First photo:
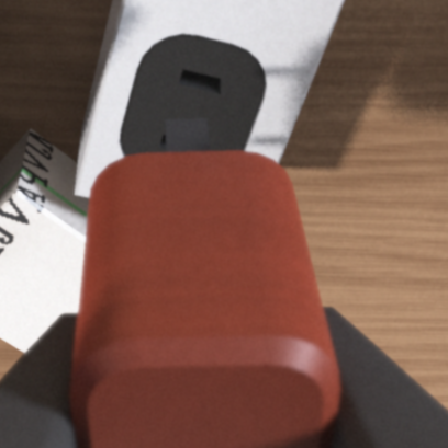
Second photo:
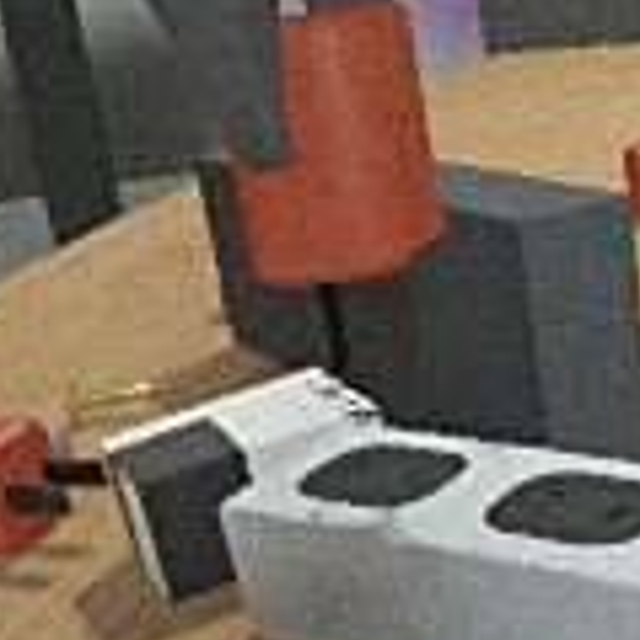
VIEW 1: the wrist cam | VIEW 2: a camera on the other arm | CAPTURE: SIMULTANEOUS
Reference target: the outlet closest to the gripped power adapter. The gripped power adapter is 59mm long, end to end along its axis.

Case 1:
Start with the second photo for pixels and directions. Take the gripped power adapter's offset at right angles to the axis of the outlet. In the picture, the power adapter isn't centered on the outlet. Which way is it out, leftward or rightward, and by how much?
Rightward, 2.2 mm
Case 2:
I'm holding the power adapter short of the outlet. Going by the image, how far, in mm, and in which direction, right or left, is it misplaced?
2.2 mm, right
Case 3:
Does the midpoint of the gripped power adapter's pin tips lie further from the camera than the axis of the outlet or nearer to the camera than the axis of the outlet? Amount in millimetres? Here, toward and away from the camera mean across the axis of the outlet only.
0.8 mm further
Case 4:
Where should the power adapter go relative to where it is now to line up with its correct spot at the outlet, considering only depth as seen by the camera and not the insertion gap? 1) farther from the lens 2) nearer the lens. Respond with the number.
2
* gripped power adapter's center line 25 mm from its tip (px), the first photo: [192, 251]
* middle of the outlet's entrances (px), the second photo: [381, 473]
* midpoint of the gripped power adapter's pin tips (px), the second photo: [374, 370]
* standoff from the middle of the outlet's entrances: 18.1 mm
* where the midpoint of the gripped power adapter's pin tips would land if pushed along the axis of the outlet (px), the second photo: [393, 469]
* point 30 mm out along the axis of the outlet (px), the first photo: [201, 207]
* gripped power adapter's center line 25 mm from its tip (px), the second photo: [346, 224]
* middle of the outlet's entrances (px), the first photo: [191, 114]
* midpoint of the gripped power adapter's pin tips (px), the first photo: [186, 158]
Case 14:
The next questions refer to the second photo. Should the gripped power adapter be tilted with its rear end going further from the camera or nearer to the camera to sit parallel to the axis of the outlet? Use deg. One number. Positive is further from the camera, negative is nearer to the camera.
-1
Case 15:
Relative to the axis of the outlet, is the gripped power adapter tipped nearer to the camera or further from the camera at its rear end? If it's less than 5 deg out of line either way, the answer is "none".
none
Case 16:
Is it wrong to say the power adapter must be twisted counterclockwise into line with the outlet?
Yes
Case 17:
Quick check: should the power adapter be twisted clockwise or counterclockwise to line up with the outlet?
clockwise
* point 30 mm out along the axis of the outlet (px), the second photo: [348, 305]
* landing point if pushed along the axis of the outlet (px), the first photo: [181, 106]
